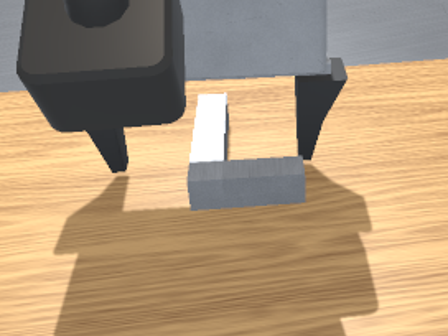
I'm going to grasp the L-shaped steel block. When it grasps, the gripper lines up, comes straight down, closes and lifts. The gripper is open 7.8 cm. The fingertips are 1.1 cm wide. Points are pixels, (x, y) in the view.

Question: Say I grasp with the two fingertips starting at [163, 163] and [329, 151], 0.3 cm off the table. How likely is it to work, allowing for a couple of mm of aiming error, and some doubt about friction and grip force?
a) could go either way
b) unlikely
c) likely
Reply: c
